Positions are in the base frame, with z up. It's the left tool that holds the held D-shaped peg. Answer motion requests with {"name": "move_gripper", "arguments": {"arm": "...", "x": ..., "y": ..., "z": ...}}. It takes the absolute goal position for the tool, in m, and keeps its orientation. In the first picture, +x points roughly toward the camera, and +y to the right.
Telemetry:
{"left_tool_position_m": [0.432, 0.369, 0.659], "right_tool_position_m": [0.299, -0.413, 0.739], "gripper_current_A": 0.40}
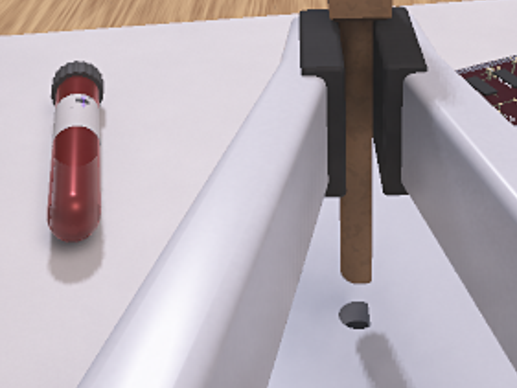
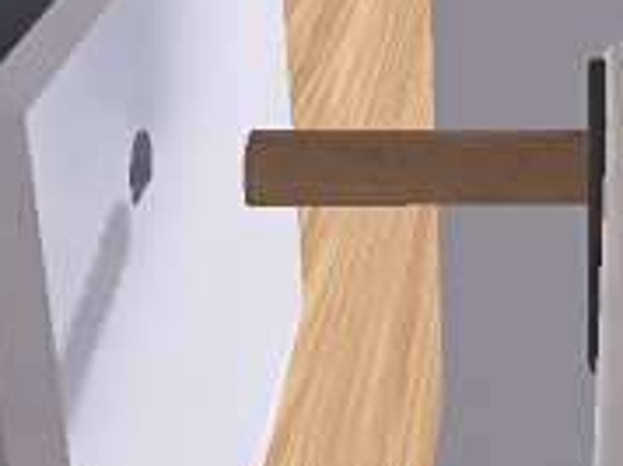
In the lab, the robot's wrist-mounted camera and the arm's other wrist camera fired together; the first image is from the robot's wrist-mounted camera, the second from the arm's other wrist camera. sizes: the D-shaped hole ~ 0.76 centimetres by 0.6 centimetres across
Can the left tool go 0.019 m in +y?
{"name": "move_gripper", "arguments": {"arm": "left", "x": 0.432, "y": 0.388, "z": 0.659}}
